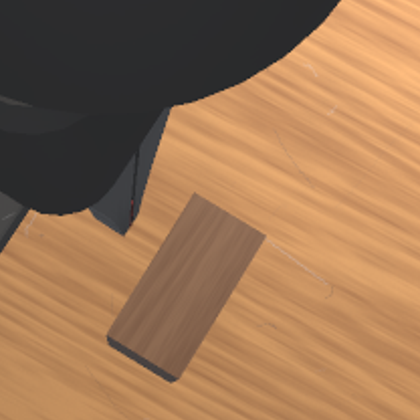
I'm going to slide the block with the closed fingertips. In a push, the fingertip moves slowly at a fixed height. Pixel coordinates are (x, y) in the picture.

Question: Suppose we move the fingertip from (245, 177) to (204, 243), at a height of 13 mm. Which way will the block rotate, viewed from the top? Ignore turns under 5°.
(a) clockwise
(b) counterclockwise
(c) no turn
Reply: c
